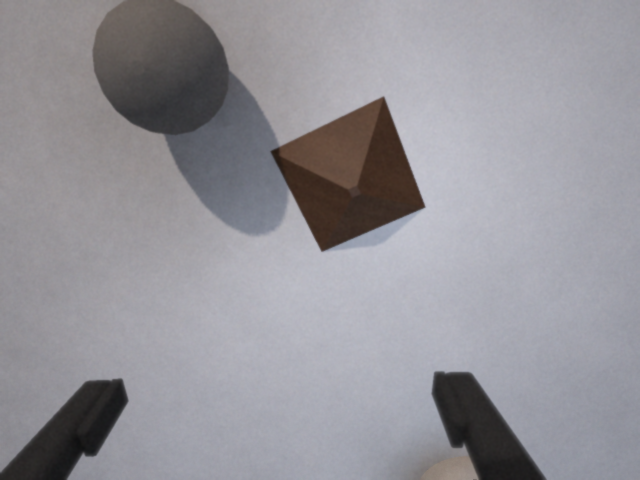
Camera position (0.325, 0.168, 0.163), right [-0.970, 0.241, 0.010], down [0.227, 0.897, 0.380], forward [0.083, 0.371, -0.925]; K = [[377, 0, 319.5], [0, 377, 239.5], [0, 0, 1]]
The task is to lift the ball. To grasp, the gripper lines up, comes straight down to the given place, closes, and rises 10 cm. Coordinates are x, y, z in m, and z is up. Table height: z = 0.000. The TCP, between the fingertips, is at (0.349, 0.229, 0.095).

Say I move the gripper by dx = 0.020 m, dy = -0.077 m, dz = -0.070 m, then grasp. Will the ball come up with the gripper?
Yes

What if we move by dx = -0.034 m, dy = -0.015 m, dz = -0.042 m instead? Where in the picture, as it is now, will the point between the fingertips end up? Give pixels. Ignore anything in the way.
(381, 231)

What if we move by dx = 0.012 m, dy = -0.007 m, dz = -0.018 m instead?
(234, 328)
